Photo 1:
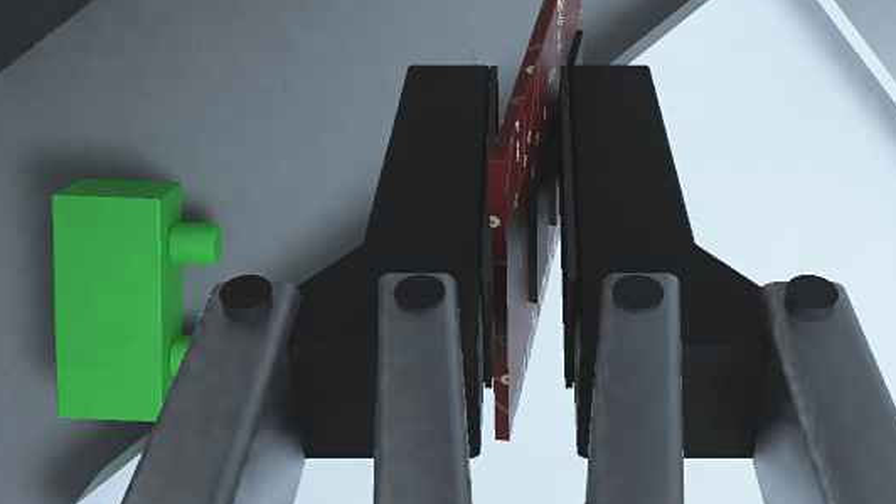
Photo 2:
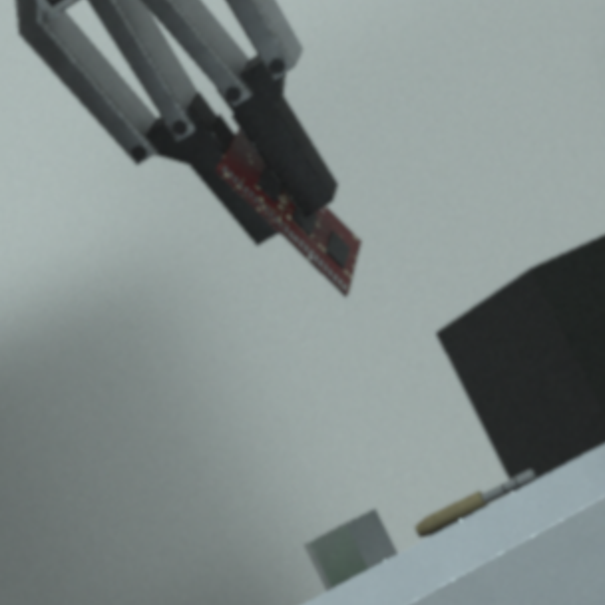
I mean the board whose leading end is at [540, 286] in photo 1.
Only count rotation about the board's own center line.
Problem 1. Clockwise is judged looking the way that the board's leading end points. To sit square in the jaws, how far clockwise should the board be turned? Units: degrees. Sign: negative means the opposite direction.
-10
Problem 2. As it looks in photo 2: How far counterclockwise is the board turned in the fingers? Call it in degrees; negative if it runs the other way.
10
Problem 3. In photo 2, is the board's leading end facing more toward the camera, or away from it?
toward
